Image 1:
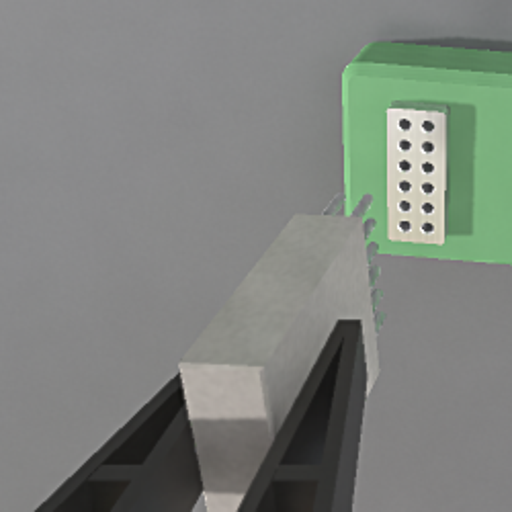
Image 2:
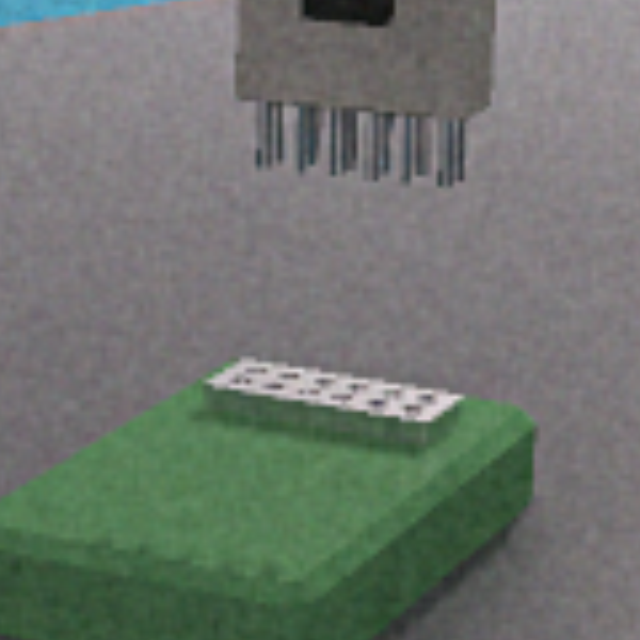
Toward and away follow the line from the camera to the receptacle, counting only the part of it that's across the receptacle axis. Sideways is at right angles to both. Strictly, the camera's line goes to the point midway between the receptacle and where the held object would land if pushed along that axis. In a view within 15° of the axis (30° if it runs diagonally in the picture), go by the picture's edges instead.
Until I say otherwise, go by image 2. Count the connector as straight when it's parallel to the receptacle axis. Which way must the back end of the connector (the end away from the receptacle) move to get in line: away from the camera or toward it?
Toward it

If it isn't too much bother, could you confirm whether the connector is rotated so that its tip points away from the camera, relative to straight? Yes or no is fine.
No

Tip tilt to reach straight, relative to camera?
2° away from the camera.

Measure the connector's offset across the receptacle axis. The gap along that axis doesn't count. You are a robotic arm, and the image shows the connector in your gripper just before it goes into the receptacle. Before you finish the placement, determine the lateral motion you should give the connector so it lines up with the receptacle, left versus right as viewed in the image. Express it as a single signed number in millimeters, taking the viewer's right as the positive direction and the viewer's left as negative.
-1.8 mm

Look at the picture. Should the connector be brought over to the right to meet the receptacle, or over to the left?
left

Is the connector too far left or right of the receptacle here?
right
